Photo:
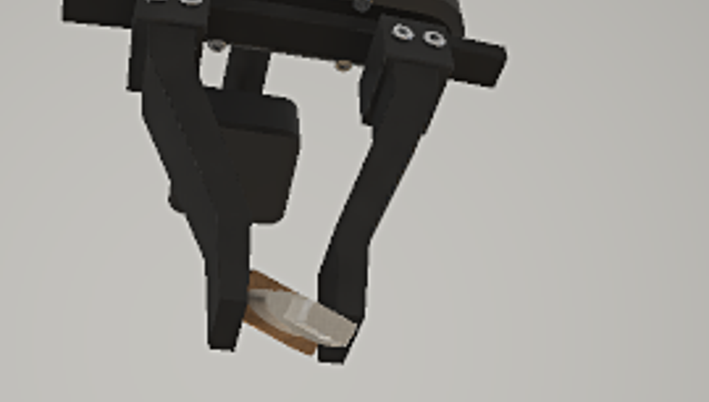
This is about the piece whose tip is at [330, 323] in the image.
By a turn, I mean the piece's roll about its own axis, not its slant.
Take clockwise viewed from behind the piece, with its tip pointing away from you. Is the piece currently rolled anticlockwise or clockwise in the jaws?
Anticlockwise
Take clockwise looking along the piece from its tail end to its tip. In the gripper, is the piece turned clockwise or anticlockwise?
Anticlockwise
